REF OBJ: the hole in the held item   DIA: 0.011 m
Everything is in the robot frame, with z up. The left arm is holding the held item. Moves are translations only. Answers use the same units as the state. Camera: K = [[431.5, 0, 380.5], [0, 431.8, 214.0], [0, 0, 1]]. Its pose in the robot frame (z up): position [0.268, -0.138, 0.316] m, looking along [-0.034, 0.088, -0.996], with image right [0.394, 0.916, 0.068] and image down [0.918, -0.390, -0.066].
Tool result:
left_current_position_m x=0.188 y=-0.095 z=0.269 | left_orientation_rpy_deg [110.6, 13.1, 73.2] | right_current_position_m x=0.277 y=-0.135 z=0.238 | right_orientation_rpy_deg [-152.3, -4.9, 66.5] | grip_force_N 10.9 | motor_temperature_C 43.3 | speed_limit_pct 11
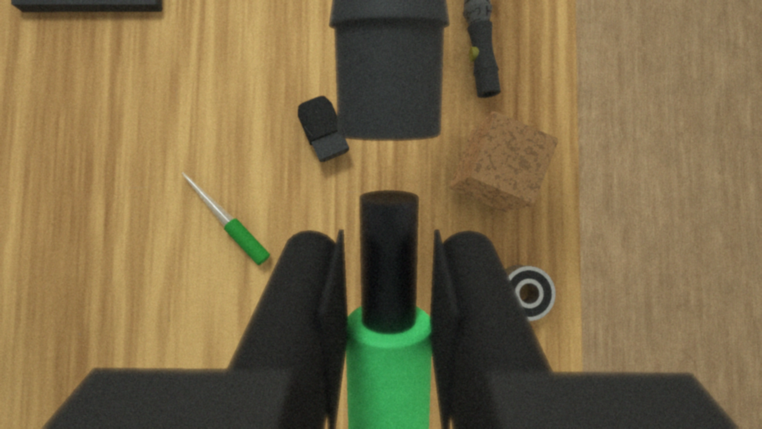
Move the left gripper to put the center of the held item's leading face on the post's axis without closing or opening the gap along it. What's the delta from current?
x=0.000 y=0.000 z=0.000
